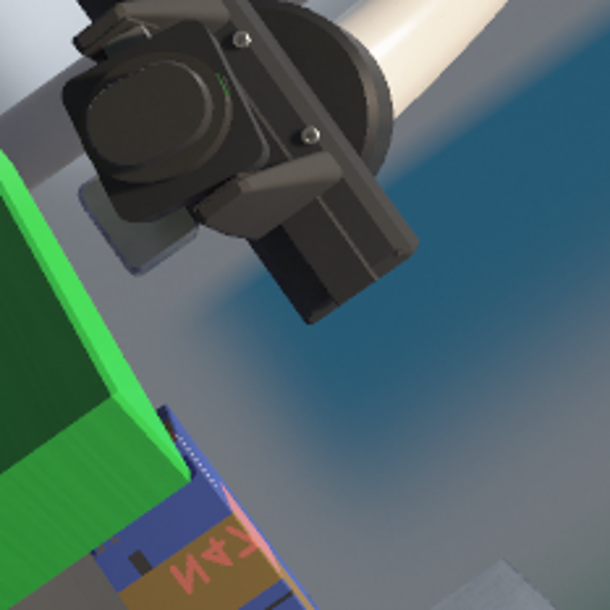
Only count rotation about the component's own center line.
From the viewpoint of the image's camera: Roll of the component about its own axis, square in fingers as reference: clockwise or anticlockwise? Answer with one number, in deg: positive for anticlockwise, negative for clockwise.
-9
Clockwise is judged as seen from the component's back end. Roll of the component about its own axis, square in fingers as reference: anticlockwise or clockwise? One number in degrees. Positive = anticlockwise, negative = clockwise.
9
